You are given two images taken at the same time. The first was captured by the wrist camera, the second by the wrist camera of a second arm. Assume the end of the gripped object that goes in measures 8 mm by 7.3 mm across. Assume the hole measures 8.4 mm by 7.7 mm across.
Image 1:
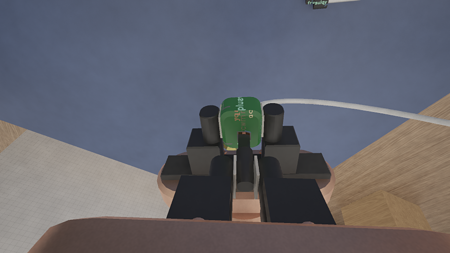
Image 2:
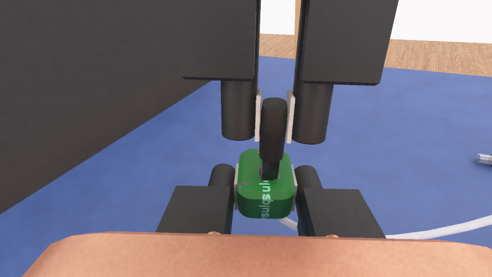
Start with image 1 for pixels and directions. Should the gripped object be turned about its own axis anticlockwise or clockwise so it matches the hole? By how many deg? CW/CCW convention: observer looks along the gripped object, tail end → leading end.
1° clockwise
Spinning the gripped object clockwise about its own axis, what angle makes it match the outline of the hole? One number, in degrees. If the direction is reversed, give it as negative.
1
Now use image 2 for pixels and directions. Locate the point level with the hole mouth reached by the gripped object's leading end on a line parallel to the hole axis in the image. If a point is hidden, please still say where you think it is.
(269, 174)
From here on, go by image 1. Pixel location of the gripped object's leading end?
(244, 138)
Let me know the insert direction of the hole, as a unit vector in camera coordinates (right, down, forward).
[0.04, -0.70, 0.71]
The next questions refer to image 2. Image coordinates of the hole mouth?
(269, 172)
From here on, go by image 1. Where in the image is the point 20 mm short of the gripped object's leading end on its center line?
(244, 162)
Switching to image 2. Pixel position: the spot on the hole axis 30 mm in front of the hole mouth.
(273, 117)
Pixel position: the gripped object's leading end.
(269, 174)
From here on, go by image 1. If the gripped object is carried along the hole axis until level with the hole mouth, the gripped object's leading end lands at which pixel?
(244, 137)
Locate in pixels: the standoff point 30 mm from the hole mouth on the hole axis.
(245, 175)
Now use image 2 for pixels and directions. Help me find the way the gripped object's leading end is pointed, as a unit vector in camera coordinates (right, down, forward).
[0.00, 0.79, 0.61]
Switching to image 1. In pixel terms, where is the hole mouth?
(244, 136)
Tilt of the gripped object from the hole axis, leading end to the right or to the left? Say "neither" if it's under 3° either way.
neither
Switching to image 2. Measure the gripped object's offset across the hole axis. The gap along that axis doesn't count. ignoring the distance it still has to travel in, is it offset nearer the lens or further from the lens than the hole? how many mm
nearer the lens, 1.3 mm
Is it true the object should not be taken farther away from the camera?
No
